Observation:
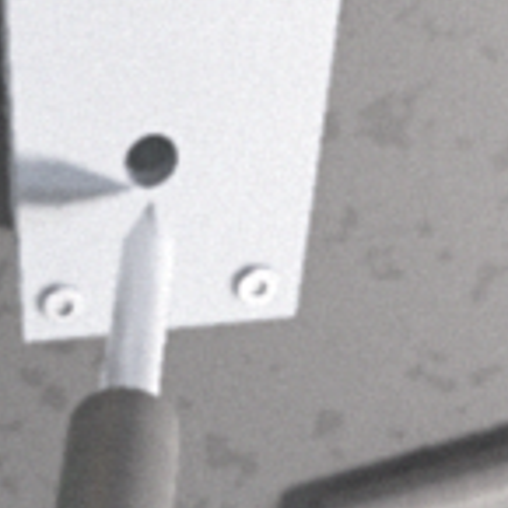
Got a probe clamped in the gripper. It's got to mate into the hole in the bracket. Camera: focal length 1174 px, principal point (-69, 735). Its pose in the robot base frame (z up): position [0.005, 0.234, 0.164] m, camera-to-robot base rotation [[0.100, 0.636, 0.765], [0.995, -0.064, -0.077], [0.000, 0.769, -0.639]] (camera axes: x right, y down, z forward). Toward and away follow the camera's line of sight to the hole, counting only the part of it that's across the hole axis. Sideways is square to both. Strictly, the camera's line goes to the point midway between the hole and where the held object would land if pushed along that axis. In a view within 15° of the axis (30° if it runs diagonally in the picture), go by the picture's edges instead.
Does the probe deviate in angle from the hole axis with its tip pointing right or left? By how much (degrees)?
Right, 12 deg

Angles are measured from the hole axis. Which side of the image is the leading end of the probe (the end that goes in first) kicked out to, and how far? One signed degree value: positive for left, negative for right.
-12°

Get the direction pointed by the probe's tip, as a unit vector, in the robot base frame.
[-0.09, 0.18, -0.98]

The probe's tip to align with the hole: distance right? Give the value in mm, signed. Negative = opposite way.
1.1

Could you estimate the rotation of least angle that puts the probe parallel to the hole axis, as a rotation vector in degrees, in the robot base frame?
[-11, -5, 0]

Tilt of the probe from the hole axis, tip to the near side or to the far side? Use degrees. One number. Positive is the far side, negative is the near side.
-2

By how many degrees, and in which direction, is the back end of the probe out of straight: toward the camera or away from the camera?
2°, away from the camera

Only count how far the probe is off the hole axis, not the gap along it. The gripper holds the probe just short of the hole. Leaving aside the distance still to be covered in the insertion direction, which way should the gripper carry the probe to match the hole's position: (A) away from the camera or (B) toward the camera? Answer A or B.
B

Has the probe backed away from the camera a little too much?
Yes

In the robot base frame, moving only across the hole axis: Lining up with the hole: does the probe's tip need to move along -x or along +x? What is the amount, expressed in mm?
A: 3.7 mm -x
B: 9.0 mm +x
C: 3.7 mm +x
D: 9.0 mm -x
A

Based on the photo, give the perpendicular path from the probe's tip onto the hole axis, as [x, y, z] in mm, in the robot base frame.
[-3.7, 0.1, 0.0]

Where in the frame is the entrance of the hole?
(151, 161)

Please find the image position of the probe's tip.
(151, 204)

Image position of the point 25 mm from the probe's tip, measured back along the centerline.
(134, 338)

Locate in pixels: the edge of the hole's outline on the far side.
(157, 186)

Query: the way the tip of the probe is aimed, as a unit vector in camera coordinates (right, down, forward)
[0.17, -0.82, 0.54]

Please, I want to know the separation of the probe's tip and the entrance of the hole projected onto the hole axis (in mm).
3.0 mm

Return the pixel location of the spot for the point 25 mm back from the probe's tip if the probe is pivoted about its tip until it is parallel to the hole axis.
(180, 317)

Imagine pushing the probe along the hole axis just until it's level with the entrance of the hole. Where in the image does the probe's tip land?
(148, 192)
